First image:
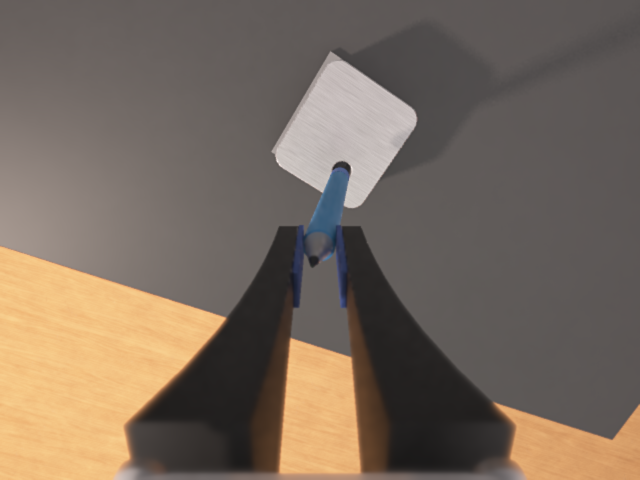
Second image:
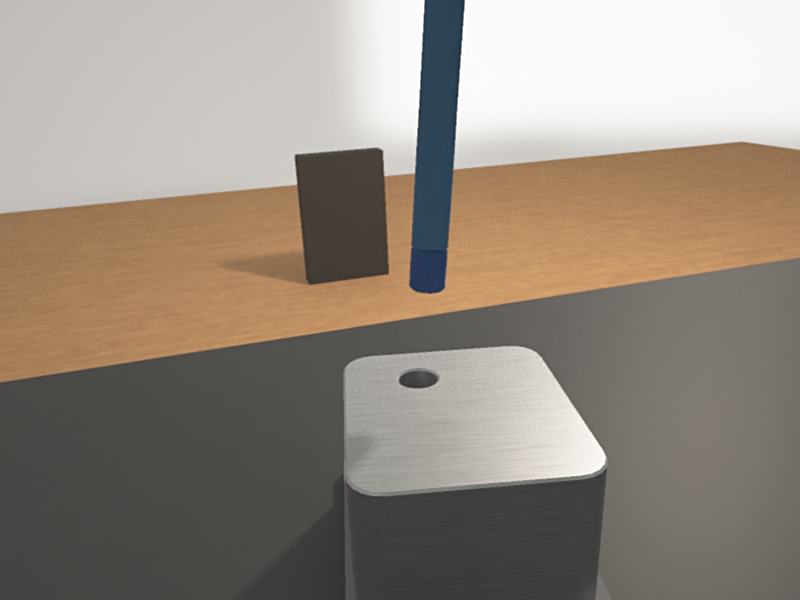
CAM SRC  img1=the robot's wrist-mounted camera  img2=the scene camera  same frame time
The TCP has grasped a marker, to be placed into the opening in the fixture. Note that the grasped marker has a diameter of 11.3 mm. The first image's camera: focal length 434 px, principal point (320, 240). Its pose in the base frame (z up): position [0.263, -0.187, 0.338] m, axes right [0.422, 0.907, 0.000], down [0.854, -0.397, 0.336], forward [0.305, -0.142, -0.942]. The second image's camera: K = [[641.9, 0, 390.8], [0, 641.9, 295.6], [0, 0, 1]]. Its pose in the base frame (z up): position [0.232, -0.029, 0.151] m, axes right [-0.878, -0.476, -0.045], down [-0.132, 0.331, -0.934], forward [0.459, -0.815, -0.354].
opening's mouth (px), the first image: (342, 171)
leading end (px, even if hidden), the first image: (339, 176)
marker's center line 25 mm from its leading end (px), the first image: (337, 185)
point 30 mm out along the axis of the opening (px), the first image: (344, 180)
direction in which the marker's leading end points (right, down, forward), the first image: [0.10, -0.33, 0.94]
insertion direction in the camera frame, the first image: [0.00, -0.34, 0.94]
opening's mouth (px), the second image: (418, 378)
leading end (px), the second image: (426, 289)
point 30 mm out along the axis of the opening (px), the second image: (415, 292)
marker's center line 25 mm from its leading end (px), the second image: (431, 209)
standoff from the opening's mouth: 31.1 mm
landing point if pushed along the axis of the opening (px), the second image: (429, 377)
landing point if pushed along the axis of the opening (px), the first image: (337, 167)
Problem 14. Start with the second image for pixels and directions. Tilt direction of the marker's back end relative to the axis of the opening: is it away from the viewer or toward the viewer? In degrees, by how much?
3.3° away
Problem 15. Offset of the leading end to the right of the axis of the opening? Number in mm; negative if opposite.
3.7
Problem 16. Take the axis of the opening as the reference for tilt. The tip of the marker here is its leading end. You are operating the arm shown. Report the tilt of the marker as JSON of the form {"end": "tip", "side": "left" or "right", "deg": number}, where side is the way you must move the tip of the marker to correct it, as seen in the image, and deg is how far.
{"end": "tip", "side": "right", "deg": 4.8}
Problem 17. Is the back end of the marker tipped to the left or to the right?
right
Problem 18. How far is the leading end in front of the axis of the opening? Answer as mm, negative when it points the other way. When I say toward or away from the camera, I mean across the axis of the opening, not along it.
0.1
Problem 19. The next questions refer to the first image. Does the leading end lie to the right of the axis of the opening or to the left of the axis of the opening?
left
